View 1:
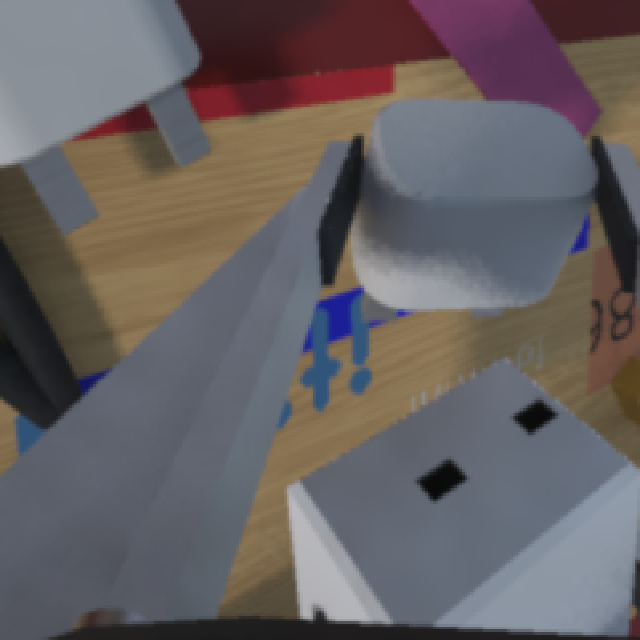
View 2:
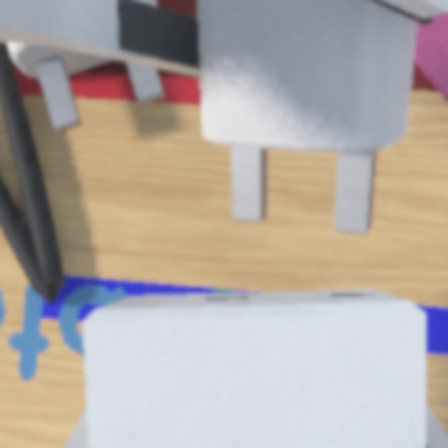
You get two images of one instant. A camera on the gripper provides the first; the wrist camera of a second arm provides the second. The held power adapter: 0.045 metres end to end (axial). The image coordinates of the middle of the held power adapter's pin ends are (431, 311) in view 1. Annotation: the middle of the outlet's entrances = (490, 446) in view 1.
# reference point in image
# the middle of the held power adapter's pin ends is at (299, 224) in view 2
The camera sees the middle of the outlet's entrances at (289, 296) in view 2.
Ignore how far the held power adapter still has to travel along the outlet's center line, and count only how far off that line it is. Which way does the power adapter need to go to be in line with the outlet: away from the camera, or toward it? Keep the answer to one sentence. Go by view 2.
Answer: It needs to go toward the camera.
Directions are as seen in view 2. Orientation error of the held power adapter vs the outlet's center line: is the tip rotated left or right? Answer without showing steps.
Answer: Left
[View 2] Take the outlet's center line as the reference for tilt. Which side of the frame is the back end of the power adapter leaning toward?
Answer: Right
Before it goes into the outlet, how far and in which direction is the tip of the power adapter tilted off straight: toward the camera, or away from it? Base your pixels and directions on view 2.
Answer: 21° away from the camera
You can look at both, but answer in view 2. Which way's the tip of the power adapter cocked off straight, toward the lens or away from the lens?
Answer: Away
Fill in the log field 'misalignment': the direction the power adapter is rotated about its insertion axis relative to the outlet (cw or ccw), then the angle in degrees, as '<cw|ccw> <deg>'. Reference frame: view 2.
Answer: cw 24
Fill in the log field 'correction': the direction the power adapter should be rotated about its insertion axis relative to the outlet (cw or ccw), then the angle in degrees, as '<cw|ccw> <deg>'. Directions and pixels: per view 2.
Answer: ccw 24
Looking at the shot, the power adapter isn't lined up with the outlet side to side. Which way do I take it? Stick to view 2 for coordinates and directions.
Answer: Left
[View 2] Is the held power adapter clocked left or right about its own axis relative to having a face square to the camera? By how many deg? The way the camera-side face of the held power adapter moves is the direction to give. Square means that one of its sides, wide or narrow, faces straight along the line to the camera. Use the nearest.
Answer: Left, 19°
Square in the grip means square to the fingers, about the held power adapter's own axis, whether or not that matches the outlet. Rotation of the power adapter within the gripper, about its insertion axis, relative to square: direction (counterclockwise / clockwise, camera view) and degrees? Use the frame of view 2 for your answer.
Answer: counterclockwise, 14°
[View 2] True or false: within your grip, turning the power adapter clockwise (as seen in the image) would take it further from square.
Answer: False
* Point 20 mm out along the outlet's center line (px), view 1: (491, 354)
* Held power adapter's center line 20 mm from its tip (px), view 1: (454, 245)
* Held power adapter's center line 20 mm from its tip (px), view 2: (302, 125)
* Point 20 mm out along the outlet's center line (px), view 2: (286, 180)
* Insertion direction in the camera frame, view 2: [0.03, 1.00, 0.09]
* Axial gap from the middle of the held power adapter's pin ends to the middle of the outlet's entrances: 13.2 mm
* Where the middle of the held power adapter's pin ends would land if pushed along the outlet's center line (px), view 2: (300, 288)
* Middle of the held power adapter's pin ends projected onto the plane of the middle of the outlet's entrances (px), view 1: (432, 365)
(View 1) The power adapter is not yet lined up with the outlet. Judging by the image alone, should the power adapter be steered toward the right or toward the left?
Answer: Toward the right
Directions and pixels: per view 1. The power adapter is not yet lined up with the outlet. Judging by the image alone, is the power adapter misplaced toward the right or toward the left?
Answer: Toward the left
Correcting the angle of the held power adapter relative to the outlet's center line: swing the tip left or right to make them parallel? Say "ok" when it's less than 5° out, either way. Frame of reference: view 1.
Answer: Right
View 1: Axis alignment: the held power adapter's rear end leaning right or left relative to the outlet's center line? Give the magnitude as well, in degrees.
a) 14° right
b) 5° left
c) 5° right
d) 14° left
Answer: a
